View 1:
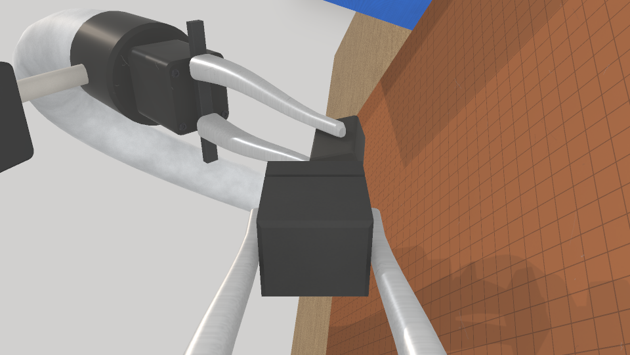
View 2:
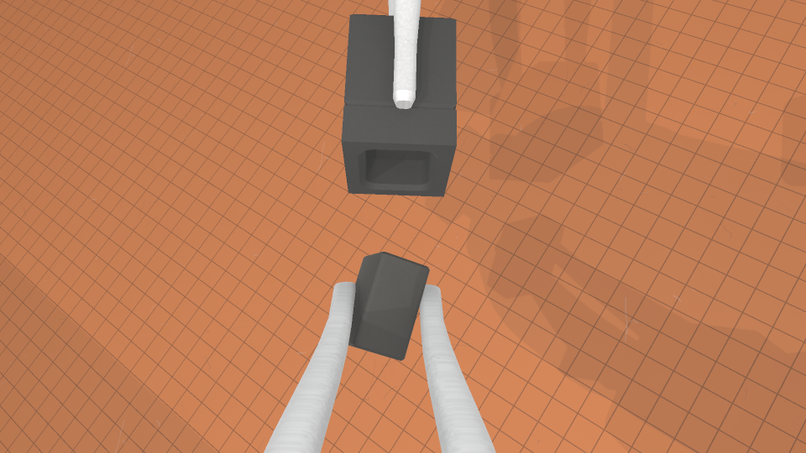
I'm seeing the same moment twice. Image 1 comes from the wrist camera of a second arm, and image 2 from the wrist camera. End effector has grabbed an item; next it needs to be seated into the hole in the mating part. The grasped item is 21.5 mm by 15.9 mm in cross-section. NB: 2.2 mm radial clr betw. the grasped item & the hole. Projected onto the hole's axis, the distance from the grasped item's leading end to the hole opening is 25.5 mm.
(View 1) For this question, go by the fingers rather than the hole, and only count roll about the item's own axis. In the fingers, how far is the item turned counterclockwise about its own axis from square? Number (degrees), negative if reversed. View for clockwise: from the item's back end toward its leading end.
-17.7

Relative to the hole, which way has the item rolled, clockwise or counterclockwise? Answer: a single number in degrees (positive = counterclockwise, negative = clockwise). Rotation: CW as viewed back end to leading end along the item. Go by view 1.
-18.7

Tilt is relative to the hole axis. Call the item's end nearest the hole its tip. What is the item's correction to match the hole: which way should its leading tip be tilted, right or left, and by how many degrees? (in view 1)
Right, 7.8 degrees

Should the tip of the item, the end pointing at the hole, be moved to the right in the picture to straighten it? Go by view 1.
Yes

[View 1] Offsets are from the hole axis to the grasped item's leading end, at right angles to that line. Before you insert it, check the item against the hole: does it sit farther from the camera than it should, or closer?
Farther

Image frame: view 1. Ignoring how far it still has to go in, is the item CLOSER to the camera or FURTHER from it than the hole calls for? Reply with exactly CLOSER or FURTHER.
FURTHER

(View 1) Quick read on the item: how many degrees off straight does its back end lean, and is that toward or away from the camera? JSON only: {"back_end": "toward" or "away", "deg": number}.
{"back_end": "toward", "deg": 14.3}

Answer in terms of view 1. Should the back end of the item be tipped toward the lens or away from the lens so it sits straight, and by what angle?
Away from the lens, 14.3°
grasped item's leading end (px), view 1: [336, 168]
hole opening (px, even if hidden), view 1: [314, 195]
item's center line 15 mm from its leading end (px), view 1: [338, 147]
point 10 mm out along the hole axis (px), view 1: [314, 183]
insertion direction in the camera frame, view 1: [0.00, 0.48, -0.88]
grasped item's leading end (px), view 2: [396, 261]
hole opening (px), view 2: [397, 171]
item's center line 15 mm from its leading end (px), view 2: [381, 308]
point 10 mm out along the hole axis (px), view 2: [396, 202]
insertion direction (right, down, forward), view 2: [0.03, -0.94, 0.33]
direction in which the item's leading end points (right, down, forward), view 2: [0.28, -0.94, 0.21]
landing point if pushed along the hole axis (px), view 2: [398, 184]
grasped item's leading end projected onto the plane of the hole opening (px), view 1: [338, 196]
